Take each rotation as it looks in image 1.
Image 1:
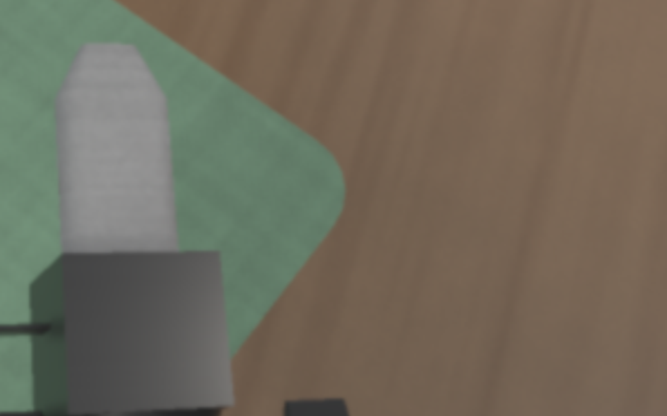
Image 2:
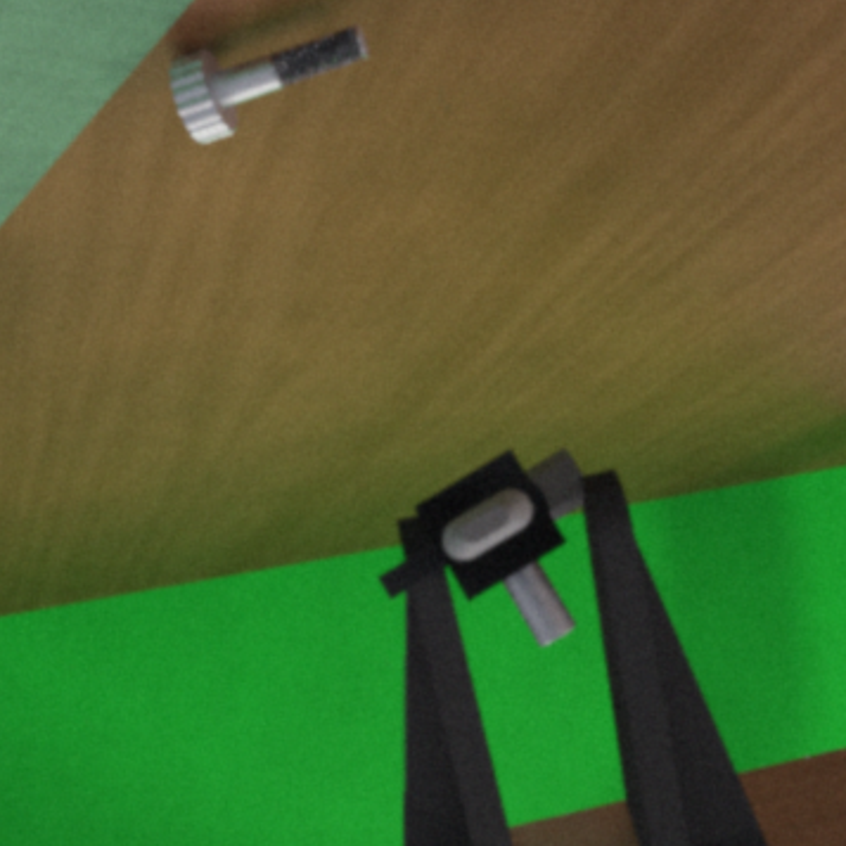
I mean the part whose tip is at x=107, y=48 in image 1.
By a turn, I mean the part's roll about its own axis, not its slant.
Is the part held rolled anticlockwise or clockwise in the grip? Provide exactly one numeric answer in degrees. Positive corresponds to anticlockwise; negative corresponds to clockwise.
-17.5
